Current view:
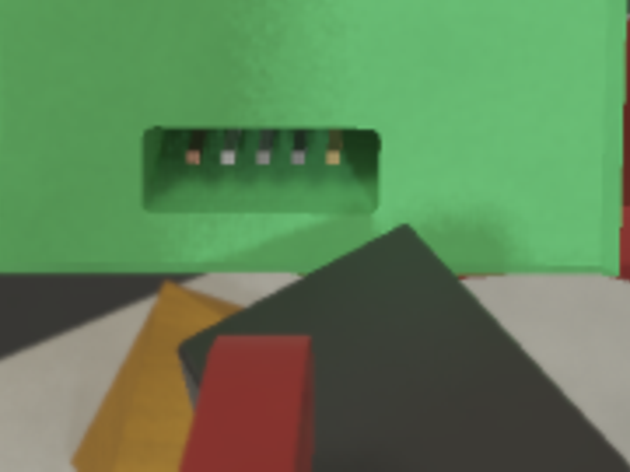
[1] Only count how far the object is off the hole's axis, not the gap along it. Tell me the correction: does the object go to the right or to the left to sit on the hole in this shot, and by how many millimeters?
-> To the left, 3 millimeters
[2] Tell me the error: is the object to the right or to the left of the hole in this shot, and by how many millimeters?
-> To the right, 3 millimeters
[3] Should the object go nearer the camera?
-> Yes
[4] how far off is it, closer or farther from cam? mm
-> farther, 3 mm
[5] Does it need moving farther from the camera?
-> No.
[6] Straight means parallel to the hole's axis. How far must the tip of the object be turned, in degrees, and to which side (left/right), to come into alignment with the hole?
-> 25 degrees, right
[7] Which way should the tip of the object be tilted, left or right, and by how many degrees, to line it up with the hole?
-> Right, 25 degrees
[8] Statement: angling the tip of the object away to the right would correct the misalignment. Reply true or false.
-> true
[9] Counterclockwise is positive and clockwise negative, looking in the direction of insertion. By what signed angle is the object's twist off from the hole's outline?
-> +15°
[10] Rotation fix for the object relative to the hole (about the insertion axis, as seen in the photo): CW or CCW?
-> CW
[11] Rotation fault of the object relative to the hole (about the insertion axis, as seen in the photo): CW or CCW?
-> CCW
